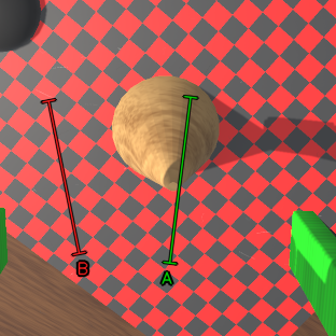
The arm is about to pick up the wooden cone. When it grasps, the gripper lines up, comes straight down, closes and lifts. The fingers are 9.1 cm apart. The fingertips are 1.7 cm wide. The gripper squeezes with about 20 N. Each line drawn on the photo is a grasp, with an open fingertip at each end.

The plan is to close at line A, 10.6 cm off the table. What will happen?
It's held firmly, and lifts cleanly.
